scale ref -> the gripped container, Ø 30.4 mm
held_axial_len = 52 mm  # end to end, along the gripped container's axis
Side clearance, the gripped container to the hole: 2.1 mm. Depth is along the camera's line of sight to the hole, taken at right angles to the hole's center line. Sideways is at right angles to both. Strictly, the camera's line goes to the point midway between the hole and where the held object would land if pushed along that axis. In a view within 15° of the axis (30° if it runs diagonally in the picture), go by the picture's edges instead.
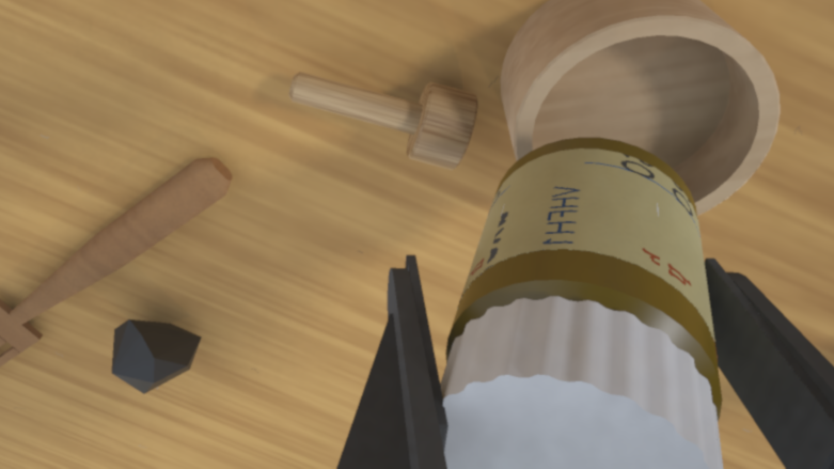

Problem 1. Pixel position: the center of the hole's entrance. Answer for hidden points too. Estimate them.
(641, 134)
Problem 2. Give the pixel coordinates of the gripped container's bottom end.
(589, 214)
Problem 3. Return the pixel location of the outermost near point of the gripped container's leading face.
(559, 147)
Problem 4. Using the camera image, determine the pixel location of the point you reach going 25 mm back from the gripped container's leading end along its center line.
(579, 311)
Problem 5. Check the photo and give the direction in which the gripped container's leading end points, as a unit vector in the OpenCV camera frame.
[0.41, -0.46, 0.79]
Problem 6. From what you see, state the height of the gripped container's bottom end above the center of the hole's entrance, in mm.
9.2 mm
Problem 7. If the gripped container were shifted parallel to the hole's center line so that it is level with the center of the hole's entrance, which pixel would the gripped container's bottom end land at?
(578, 184)
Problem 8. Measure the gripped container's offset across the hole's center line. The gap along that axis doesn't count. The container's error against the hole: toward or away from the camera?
Away
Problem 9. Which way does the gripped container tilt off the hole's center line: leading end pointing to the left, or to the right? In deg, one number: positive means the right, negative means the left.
12.0
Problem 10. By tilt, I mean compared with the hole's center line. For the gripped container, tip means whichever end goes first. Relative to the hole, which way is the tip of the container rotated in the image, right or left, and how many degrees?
Right, 12.0 degrees
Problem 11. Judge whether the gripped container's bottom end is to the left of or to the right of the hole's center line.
Left
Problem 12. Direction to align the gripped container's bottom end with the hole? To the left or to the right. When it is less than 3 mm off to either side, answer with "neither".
Right
